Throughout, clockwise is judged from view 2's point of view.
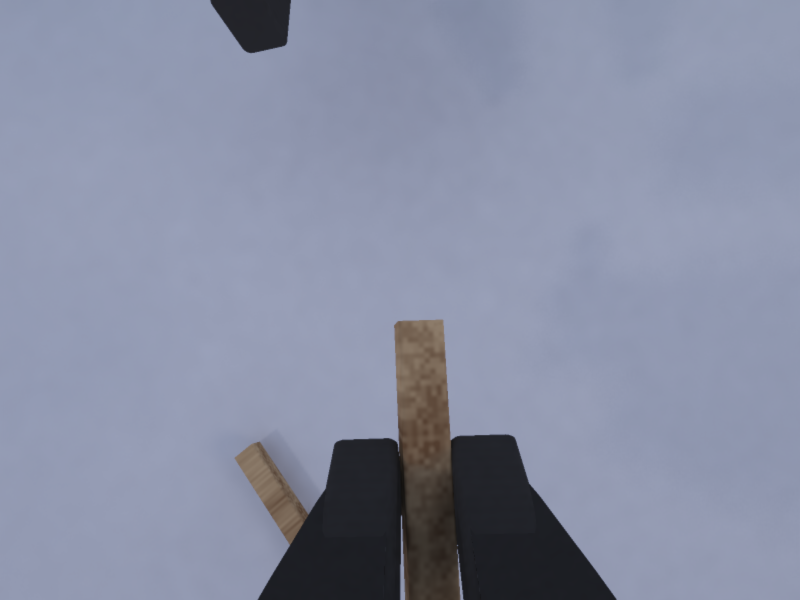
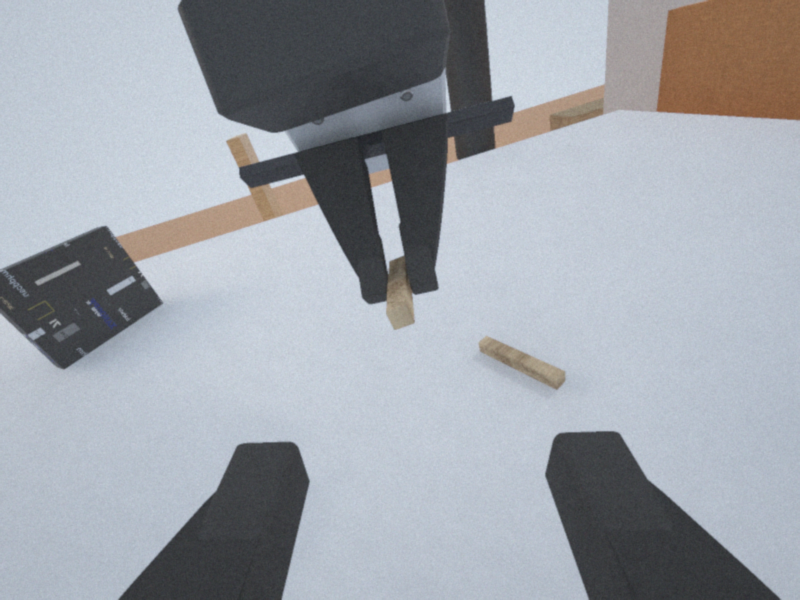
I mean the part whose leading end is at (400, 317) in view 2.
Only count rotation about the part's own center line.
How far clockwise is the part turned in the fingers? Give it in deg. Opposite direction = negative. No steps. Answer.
-9
